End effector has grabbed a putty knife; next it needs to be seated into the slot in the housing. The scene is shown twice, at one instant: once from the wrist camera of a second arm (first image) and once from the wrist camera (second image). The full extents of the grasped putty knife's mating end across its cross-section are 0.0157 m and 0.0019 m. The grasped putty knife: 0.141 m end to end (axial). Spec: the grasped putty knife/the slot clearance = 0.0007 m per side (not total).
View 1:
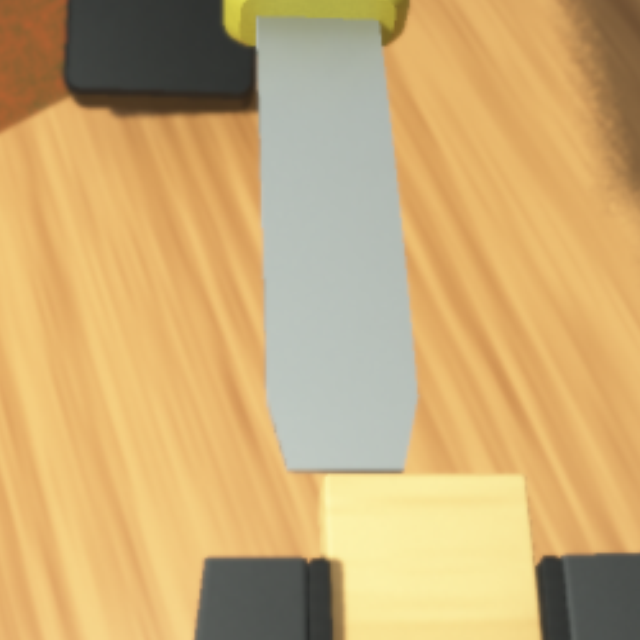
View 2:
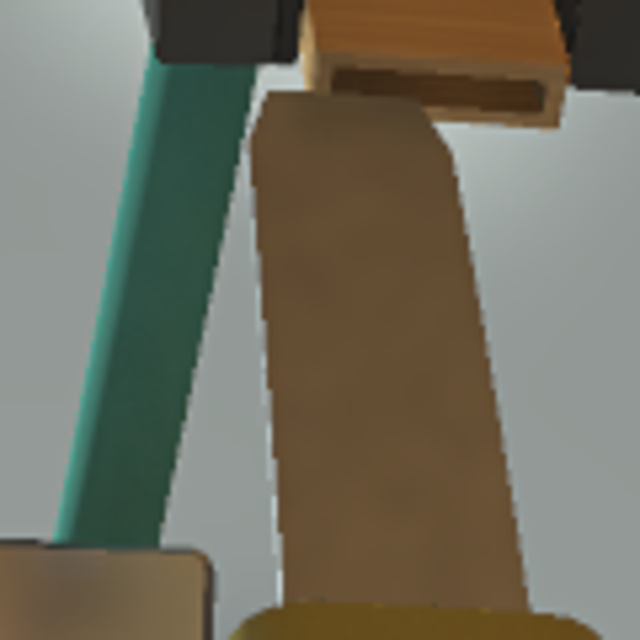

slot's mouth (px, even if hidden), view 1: [421, 484]
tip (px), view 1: [345, 471]
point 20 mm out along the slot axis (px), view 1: [406, 314]
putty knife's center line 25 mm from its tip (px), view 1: [334, 262]
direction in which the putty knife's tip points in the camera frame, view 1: [0.00, 0.88, -0.48]
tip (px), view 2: [341, 98]
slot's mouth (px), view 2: [438, 90]
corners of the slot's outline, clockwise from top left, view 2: [333, 66], [548, 82], [541, 115], [329, 100]
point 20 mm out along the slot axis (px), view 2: [466, 240]
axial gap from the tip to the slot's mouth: 1.2 mm
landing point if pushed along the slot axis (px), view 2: [340, 90]
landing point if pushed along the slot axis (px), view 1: [346, 482]
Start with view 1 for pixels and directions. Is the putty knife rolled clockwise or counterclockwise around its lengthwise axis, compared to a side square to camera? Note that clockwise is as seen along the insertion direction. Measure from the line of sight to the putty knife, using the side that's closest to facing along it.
counterclockwise
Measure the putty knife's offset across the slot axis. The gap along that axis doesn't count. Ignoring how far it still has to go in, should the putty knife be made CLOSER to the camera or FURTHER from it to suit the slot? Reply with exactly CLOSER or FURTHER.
FURTHER
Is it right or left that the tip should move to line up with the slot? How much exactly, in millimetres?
7.5 mm right
